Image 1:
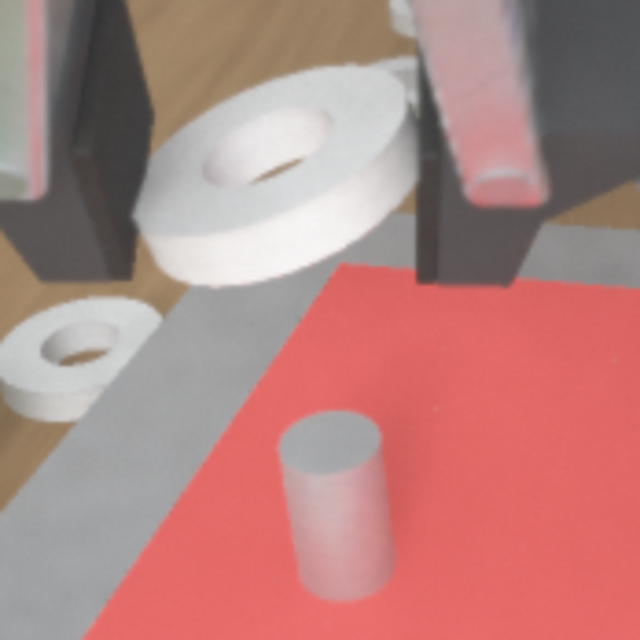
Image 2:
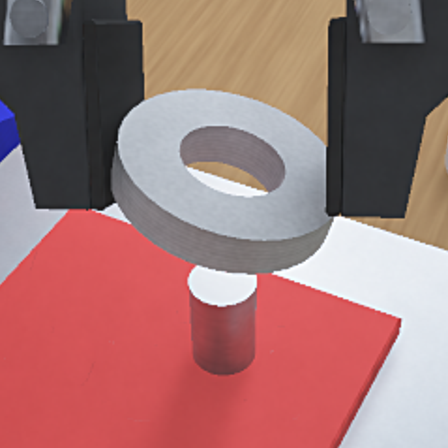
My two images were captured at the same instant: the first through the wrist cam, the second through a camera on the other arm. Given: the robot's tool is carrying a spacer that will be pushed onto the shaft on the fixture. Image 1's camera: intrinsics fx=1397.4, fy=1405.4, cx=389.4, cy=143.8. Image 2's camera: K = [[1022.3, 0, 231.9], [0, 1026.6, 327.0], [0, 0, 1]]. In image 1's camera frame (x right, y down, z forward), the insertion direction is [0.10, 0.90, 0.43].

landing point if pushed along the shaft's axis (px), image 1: (318, 394)
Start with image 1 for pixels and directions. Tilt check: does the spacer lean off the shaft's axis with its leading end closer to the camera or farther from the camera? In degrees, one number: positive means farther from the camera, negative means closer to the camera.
2
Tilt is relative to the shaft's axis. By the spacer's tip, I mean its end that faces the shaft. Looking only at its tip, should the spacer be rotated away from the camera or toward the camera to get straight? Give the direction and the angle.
Toward the camera, 2°
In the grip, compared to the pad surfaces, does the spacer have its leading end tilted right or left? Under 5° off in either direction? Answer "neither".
right
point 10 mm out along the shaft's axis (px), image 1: (317, 357)
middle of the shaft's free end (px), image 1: (329, 441)
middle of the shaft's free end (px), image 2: (222, 280)
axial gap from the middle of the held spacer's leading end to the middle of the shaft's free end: 24 mm
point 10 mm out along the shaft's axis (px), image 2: (221, 230)
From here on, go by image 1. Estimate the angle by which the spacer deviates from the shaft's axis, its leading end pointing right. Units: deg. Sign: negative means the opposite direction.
15
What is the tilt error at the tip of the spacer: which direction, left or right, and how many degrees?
Right, 15°
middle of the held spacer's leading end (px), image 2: (221, 195)
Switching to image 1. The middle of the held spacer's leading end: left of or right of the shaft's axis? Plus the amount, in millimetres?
0 mm
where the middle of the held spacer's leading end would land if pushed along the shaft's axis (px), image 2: (224, 321)
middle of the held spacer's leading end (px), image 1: (289, 194)
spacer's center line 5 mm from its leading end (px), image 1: (270, 152)
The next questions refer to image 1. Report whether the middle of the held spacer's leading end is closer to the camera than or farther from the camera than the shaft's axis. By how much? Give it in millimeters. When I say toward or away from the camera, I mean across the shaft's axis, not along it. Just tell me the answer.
8 mm farther
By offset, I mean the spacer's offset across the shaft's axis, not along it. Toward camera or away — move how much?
8 mm toward the camera.
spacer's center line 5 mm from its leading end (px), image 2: (231, 164)
